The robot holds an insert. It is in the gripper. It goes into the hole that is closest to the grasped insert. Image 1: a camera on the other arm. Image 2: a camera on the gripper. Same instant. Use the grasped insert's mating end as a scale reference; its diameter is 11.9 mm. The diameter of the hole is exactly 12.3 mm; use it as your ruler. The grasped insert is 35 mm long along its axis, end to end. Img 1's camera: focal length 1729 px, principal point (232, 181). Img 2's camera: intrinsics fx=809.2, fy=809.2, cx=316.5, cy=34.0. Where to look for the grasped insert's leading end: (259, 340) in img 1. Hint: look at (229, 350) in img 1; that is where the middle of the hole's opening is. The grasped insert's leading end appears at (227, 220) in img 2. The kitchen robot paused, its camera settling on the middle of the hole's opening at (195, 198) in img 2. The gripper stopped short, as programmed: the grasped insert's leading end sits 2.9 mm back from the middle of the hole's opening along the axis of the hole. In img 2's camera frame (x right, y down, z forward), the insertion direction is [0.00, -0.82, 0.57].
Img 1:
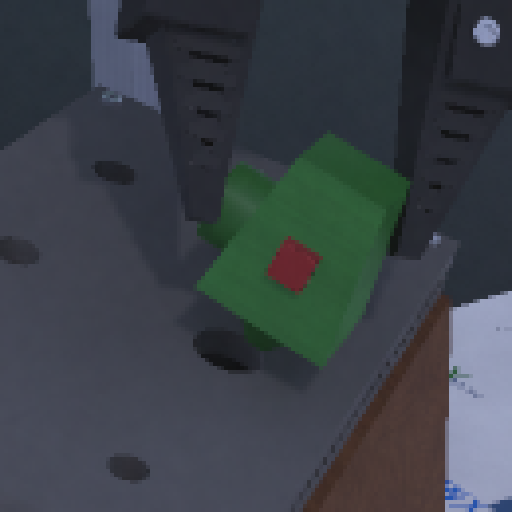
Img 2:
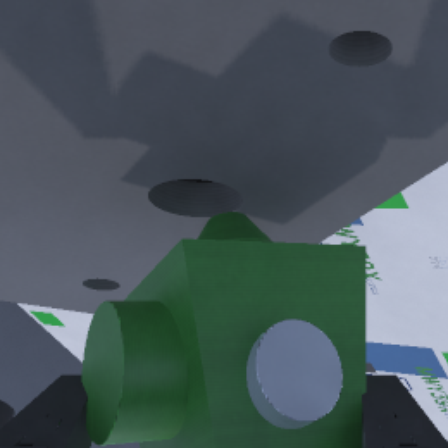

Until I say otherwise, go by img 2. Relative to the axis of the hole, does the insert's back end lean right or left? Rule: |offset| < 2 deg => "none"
Right
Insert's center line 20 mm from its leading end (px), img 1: (314, 243)
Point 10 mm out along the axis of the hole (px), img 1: (246, 300)
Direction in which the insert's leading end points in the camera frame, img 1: [-0.44, 0.81, 0.39]
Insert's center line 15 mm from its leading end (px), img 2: (241, 338)
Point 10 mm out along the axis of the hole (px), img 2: (188, 274)
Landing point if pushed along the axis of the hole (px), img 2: (228, 199)
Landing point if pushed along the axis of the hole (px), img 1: (254, 355)
